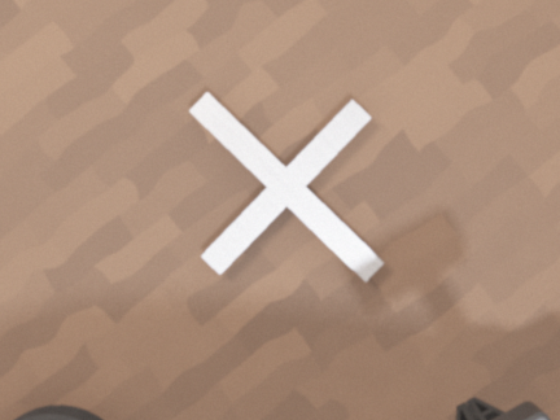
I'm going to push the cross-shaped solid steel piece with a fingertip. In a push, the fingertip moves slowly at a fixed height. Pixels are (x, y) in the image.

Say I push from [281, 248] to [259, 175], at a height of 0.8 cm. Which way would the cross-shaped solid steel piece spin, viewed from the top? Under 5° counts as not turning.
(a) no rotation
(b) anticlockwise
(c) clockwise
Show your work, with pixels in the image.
In the image, it goes mostly up.
The center of mass is at [286, 186].
The push's line passes left of the center of mass.
Pushing up, left of the center of mass, turns it clockwise.
Answer: c
